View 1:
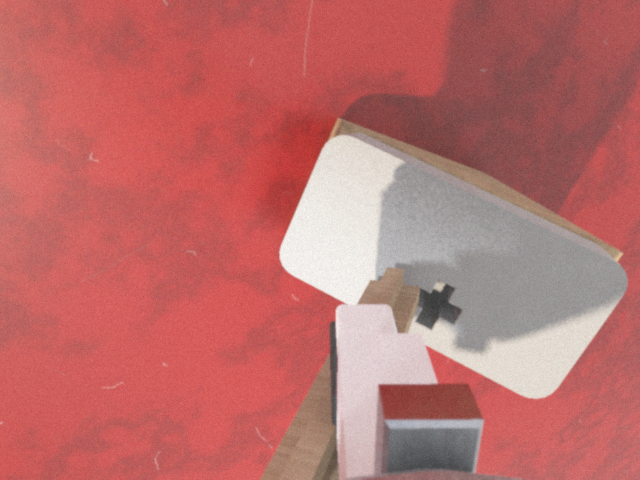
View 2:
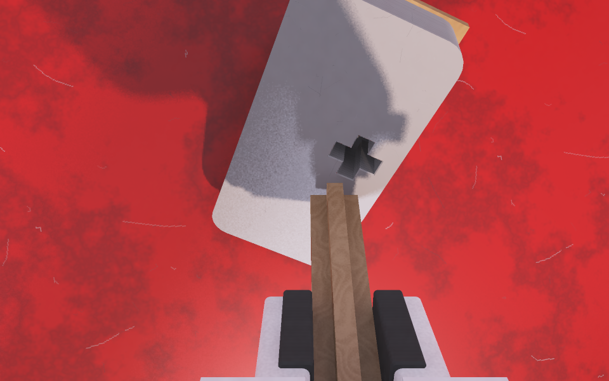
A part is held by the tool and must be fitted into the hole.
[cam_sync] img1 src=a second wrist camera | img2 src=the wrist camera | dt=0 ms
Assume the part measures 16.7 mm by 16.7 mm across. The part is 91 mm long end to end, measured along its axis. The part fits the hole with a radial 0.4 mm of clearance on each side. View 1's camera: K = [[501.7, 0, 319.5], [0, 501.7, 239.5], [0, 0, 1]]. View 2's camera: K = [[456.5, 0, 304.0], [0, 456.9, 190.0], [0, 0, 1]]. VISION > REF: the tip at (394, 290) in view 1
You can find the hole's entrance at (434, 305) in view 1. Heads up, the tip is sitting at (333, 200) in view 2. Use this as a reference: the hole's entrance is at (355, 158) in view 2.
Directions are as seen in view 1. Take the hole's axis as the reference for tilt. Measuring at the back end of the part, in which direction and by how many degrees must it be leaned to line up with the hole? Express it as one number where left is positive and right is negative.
-3°
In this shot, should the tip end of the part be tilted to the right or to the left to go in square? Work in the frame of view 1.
It should be tilted to the left.
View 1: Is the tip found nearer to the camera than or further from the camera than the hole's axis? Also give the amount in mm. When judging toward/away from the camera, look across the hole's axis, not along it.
4.4 mm nearer
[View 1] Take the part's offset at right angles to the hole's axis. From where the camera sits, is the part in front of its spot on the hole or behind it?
in front
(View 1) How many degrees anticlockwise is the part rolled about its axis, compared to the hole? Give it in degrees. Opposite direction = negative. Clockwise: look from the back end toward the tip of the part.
22
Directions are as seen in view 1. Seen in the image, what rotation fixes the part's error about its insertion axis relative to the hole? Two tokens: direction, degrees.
clockwise 22
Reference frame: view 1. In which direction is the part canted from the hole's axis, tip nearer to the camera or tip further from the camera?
nearer
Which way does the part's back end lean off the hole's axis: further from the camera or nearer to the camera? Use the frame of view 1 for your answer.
further
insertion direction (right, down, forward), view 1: [0.26, -0.24, 0.94]
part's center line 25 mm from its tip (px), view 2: (337, 254)
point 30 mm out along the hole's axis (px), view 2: (349, 214)
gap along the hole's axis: 7.5 mm
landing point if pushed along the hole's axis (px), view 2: (335, 187)
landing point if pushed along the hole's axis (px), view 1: (396, 283)
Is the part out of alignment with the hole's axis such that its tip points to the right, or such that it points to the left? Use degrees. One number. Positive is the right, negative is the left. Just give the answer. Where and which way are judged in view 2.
-8
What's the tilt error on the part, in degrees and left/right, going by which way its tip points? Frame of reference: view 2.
8° left
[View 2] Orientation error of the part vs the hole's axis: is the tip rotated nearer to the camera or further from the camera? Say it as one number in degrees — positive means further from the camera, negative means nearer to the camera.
-3
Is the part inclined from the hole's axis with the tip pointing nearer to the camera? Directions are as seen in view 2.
yes
